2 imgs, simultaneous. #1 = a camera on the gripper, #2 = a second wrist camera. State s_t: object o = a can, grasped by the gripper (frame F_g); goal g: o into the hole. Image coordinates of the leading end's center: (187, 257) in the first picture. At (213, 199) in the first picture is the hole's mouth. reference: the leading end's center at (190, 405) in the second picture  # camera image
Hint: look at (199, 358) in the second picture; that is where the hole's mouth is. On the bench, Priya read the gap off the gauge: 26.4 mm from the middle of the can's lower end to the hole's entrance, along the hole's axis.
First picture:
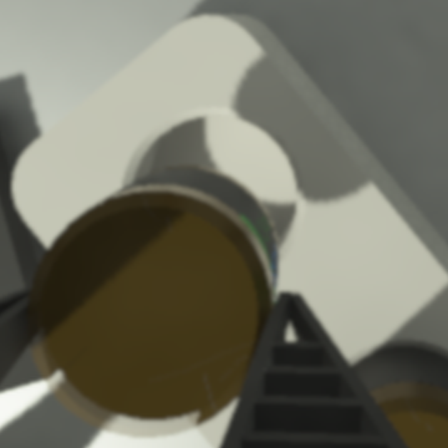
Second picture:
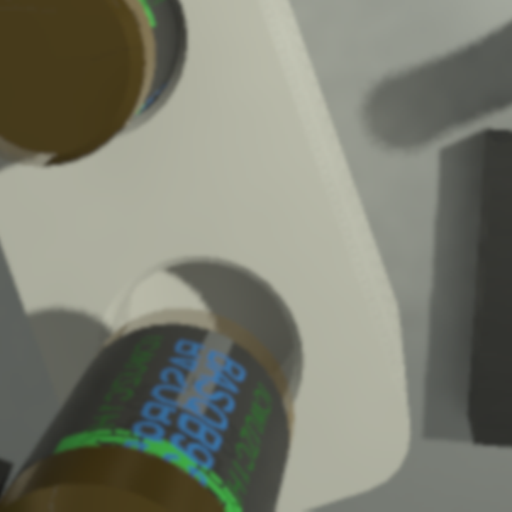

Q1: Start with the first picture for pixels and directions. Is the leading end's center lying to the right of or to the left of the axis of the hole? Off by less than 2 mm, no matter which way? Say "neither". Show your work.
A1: Leading end at (187, 257), hole at (213, 199)
Gap along the axis ≈ 26.4 mm
Pushed straight in, it lands at (208, 227)
Its miss has a component of 4.9 px to the left
Scale that way ≈ 4.75 px/mm
Offset = 4.9 / 4.75 = 1.0 mm
=> neither
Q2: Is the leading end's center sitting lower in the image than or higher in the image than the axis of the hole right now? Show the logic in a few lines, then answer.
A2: Leading end at (187, 257), hole at (213, 199)
Gap along the axis ≈ 26.4 mm
Pushed straight in, it lands at (208, 227)
Its miss has a component of 27.2 px toward the bottom of the picture
Scale that way ≈ 4.75 px/mm
Offset = 27.2 / 4.75 = 5.7 mm
=> Lower
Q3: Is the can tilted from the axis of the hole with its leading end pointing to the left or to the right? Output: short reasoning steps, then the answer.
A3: Leading end at (187, 257)
30 mm back along its center line: (165, 290)
If it were straight, that would be at (154, 304)
The difference has a component of 10.5 px to the right
At about 6.45 px/mm, that's 10.5 / 6.45 = 1.6 mm
Its back end leans asin(1.6 / 30) = 3° that way, so its leading end points to the left
=> Left
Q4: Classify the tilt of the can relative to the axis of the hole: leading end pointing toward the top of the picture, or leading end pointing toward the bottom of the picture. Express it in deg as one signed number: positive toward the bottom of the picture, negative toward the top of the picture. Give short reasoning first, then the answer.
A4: Leading end at (187, 257)
30 mm back along its center line: (165, 290)
If it were straight, that would be at (154, 304)
The difference has a component of 13.9 px toward the top of the picture
At about 6.45 px/mm, that's 13.9 / 6.45 = 2.2 mm
Its back end leans asin(2.2 / 30) = 4° that way, so its leading end points toward the bottom of the picture
=> 4
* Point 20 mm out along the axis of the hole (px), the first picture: (198, 219)
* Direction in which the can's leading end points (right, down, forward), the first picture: [-0.07, 0.08, 0.99]
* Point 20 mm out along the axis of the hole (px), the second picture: (180, 414)
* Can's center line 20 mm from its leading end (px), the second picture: (155, 484)
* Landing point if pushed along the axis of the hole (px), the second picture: (214, 332)
